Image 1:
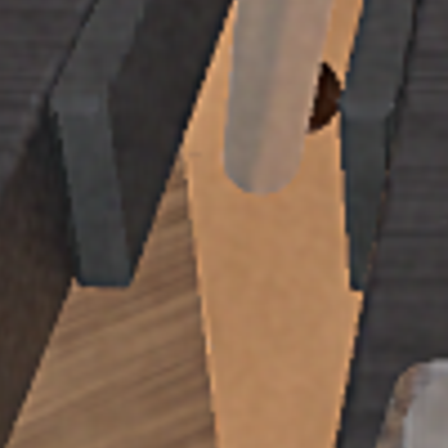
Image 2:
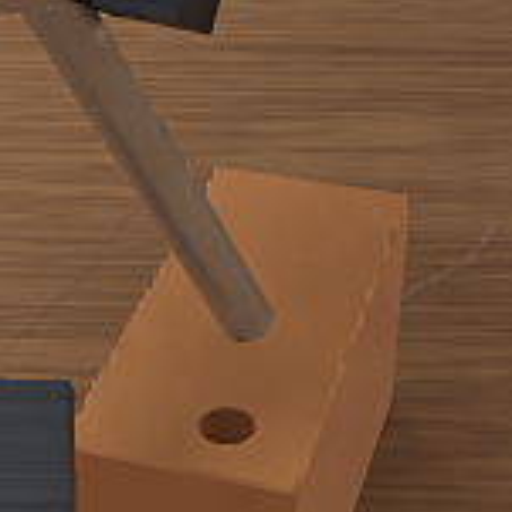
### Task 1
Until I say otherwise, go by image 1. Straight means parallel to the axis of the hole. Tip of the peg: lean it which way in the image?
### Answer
Right
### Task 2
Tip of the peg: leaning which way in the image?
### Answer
Left
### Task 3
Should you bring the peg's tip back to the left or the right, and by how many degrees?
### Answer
The right, 12.2°
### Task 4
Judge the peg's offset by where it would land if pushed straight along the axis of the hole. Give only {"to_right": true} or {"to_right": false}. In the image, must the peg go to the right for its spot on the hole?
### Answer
{"to_right": true}
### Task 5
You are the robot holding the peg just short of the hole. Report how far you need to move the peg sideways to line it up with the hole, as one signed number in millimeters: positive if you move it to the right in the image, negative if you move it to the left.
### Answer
+0.9 mm
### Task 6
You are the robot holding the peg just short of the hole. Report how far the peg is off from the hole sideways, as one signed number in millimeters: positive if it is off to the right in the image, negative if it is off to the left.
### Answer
-0.9 mm
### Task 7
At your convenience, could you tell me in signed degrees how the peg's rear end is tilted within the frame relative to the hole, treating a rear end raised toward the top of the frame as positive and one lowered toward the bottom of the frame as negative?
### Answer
+23.4°
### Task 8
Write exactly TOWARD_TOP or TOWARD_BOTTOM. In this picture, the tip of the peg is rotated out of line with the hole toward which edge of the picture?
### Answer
TOWARD_BOTTOM
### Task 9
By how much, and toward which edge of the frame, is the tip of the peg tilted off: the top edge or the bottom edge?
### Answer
23.4° toward the bottom edge
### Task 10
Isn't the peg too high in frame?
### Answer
No
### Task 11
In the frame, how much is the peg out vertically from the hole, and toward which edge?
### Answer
4.2 mm, toward the bottom edge
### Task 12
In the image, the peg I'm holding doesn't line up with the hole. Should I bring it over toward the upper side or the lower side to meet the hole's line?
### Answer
upper
